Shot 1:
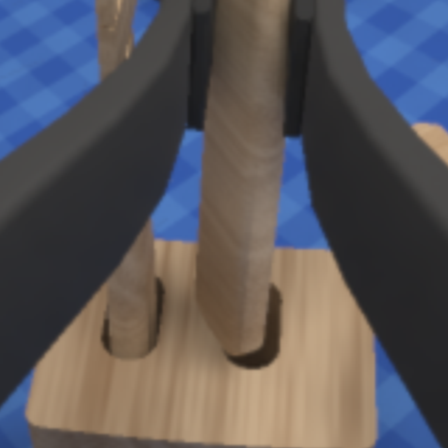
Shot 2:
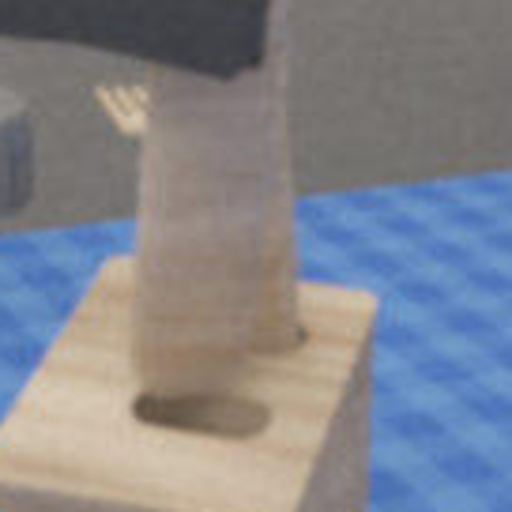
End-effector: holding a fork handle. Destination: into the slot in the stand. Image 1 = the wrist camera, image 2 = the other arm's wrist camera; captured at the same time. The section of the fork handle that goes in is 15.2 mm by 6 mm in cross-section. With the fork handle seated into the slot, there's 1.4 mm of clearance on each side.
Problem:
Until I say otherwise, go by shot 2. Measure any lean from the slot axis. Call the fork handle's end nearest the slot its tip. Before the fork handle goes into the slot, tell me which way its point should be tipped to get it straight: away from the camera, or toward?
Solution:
Toward

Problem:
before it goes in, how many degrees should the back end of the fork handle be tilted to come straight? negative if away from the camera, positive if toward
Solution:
-3.4°

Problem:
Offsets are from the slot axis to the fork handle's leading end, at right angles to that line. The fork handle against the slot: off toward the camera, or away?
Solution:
away

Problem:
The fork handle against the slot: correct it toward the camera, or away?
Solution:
toward the camera

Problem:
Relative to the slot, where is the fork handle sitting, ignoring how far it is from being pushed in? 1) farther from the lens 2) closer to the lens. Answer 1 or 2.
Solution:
1

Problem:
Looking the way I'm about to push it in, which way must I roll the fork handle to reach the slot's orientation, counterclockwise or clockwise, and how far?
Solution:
Clockwise, 31.5°.

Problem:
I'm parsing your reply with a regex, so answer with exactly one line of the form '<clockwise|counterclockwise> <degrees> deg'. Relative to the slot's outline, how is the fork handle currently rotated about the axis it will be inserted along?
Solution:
counterclockwise 31.5 deg

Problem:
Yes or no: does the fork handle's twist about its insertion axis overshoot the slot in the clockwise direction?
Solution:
No

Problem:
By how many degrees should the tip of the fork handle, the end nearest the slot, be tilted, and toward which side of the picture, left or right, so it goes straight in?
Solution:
6.4° to the right

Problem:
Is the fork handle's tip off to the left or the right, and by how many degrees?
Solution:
The left, 6.4°

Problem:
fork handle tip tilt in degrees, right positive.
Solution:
-6.4

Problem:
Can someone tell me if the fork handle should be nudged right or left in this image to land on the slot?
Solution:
It should be nudged right.

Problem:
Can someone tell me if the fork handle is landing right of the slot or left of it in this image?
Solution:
It's landing left of it.
